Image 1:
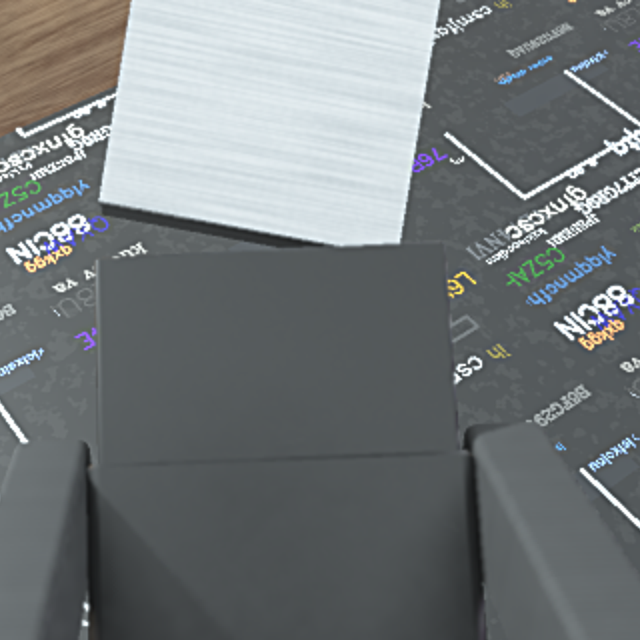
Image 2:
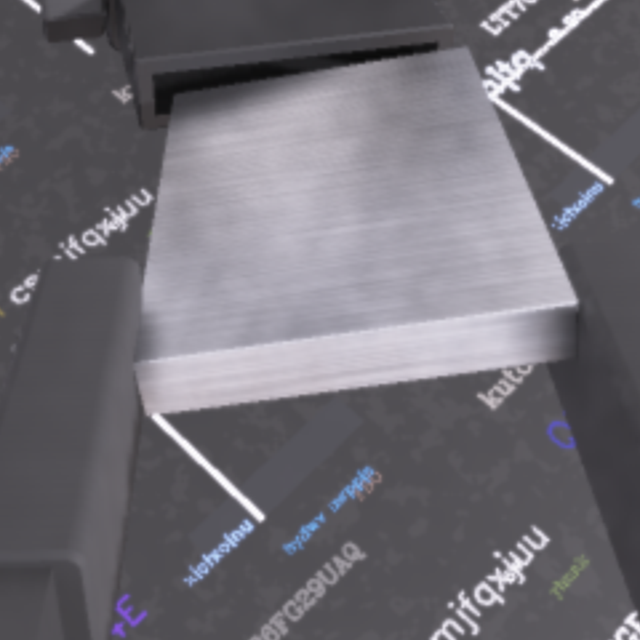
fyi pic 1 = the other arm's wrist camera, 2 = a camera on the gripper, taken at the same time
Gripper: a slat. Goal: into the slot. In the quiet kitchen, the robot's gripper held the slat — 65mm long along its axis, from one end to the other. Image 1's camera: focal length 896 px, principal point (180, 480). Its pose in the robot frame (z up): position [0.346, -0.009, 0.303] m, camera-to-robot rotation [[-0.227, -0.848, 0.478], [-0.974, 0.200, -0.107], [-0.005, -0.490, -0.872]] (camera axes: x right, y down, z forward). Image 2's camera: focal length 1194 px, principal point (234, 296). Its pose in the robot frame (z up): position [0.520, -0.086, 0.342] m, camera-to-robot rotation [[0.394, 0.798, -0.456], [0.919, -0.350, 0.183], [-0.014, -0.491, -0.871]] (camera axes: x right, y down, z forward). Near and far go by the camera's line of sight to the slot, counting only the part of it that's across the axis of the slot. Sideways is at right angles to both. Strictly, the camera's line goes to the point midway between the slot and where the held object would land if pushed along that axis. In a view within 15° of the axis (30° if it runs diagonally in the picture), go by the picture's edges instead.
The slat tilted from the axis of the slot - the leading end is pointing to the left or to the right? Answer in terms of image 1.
left
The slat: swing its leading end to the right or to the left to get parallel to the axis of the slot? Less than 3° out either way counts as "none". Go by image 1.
right
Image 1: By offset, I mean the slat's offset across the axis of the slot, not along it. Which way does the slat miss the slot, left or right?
left
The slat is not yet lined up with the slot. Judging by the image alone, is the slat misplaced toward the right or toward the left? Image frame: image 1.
Toward the left
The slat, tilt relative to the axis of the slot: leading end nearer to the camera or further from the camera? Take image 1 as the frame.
further
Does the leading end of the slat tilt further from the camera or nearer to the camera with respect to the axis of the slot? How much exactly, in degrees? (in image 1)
7° further
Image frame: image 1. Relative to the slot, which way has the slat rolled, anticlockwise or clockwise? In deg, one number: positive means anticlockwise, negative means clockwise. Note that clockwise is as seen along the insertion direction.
8
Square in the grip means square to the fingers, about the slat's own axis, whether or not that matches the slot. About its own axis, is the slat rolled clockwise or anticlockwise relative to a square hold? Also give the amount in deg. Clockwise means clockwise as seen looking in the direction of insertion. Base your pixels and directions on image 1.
8° anticlockwise
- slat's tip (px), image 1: (246, 236)
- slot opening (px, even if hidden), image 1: (266, 263)
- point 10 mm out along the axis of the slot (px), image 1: (263, 192)
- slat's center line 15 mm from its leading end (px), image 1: (264, 124)
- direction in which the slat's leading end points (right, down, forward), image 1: [-0.16, 0.99, 0.01]
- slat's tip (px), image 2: (322, 91)
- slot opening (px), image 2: (297, 78)
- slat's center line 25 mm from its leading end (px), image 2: (331, 170)
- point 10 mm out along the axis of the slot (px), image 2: (314, 114)
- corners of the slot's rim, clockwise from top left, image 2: (152, 74), (438, 41), (434, 82), (155, 115)
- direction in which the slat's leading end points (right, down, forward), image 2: [0.02, -0.52, 0.85]
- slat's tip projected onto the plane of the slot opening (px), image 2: (314, 77)
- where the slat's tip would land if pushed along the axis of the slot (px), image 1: (247, 265)
